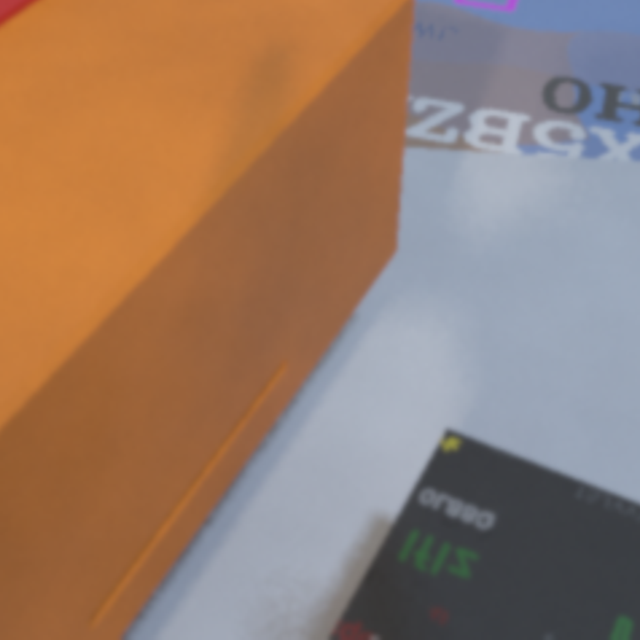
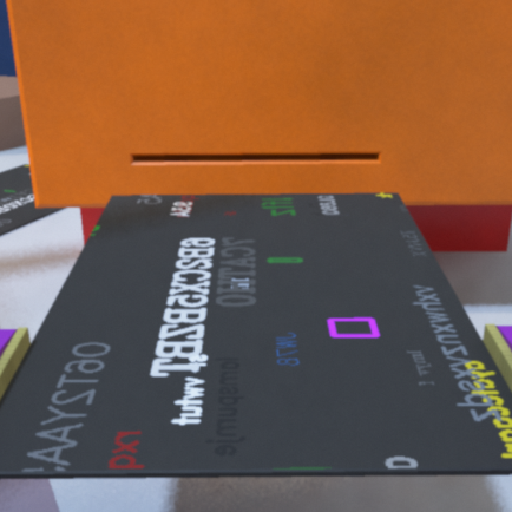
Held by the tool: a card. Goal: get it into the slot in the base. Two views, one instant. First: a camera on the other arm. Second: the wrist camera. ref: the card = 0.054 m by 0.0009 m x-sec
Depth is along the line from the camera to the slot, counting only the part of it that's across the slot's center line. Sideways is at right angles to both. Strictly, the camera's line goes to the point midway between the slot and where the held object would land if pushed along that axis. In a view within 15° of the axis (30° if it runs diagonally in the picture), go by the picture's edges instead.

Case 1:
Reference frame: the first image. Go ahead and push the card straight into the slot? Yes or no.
Yes. It's lined up and straight, so slide it straight in.
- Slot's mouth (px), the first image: [198, 480]
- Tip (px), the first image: [373, 558]
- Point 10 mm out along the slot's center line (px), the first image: [257, 506]
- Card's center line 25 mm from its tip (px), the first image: [543, 632]
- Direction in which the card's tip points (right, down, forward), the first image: [-0.89, -0.24, 0.38]
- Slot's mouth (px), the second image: [255, 158]
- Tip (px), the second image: [255, 195]
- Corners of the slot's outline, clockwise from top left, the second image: [135, 155], [375, 153], [375, 160], [136, 162]
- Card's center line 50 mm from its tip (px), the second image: [256, 307]
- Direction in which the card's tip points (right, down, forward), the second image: [0.00, -0.46, 0.89]
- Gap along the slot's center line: 28.8 mm
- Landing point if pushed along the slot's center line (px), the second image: [254, 157]
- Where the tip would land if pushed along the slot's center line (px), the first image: [197, 480]
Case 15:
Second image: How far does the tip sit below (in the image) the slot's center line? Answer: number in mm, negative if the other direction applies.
-0.1
